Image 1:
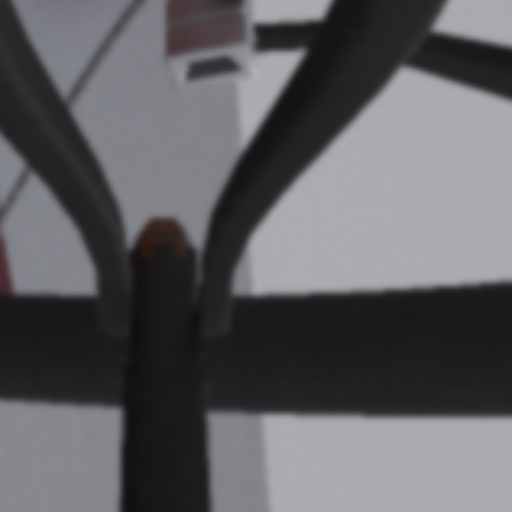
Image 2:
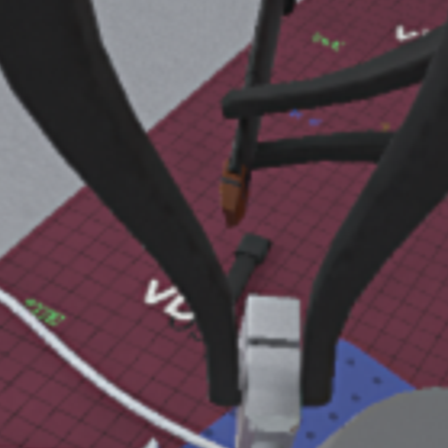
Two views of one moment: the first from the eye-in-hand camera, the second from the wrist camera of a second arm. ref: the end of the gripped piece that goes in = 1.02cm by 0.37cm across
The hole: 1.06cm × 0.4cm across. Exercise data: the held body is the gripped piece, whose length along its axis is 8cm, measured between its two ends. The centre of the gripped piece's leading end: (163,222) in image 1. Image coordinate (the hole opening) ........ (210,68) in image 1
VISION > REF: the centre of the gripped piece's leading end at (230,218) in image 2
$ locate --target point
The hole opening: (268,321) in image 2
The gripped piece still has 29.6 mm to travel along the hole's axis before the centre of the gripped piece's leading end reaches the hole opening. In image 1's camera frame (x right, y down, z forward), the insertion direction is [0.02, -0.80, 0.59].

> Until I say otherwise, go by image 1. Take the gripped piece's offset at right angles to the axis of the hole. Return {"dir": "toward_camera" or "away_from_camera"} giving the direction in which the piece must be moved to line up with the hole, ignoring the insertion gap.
{"dir": "toward_camera"}
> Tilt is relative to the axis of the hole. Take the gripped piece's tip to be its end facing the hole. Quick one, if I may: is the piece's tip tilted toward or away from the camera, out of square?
Away
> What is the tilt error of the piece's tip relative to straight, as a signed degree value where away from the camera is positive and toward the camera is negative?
+8°
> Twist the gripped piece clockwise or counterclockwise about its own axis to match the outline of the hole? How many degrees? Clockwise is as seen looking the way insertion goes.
16° counterclockwise
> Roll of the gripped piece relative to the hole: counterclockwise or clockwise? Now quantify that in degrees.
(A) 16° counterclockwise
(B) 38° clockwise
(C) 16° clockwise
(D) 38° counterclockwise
C
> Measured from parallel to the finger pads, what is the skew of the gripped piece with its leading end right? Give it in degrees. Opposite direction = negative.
-1
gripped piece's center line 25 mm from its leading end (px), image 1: (164,330)
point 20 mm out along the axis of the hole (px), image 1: (210,147)
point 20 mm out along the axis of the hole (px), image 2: (269,228)
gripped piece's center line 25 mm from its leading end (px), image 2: (250,119)
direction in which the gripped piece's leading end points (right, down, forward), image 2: [-0.14, 0.87, -0.47]
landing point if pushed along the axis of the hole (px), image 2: (226,349)
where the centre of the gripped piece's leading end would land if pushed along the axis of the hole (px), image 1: (166,102)
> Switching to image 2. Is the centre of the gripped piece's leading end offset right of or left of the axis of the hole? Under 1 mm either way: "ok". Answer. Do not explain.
left
